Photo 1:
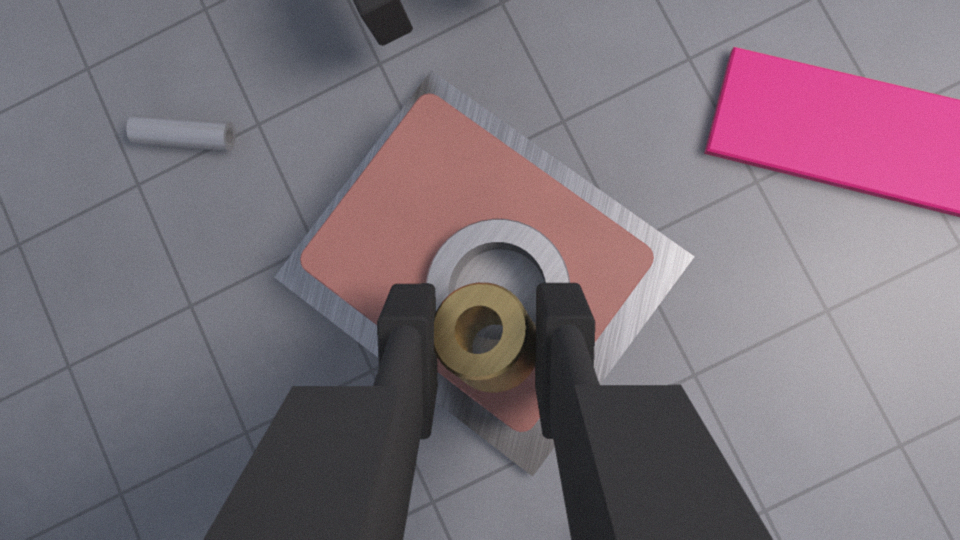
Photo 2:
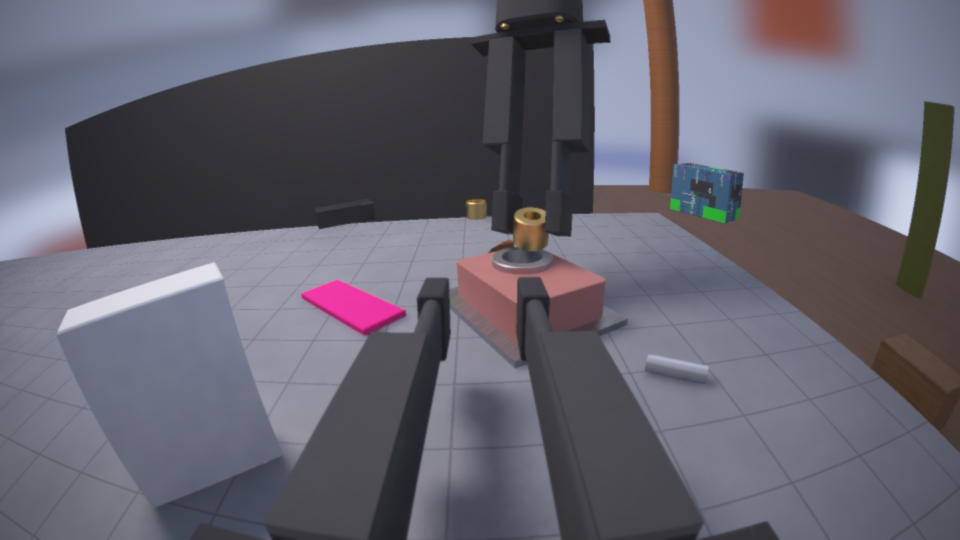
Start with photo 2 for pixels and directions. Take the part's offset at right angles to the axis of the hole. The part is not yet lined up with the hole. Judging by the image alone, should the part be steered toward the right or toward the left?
Toward the left

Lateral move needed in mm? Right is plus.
-4.7 mm

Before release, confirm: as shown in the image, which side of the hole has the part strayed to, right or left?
Right

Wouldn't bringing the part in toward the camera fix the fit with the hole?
Yes

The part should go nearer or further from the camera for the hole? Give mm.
Nearer, 12.1 mm.

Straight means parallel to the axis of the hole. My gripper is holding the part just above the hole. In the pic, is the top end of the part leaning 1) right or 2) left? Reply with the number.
1

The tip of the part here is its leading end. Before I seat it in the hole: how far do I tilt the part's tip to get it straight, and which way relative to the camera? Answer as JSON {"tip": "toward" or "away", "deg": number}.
{"tip": "toward", "deg": 14}
